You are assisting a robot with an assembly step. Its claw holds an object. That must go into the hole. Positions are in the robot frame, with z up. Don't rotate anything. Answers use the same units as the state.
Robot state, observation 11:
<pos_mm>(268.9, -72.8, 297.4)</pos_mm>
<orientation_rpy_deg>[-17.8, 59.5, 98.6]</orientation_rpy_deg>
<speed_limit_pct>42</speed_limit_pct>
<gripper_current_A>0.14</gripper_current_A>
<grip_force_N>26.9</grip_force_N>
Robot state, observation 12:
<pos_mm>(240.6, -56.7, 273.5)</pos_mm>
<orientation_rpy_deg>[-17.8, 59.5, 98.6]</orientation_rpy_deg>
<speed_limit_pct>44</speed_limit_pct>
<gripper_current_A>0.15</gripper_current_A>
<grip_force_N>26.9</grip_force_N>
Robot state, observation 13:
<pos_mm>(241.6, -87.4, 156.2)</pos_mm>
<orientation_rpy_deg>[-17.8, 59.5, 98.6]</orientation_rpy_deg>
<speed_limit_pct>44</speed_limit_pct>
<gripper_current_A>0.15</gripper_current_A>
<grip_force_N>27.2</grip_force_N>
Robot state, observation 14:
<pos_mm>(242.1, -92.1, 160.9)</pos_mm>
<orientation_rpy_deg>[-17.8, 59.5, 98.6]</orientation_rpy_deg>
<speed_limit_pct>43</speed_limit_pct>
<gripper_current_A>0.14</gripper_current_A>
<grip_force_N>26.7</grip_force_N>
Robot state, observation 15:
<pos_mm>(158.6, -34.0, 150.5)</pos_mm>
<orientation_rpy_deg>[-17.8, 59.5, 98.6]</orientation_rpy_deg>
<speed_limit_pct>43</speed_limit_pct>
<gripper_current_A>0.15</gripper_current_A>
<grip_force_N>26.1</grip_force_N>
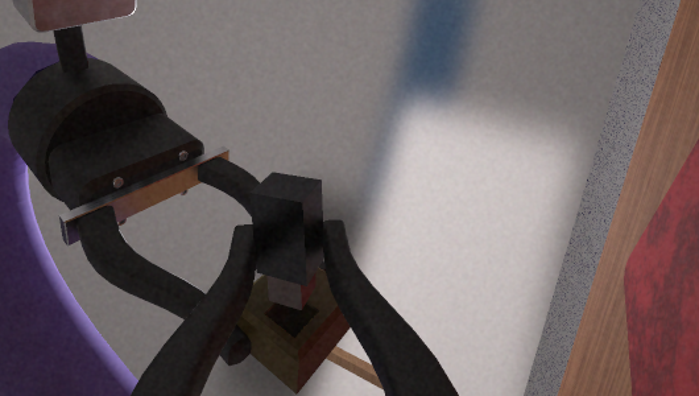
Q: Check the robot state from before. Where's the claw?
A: (158.6, -34.0, 150.5)

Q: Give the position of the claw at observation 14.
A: (242.1, -92.1, 160.9)
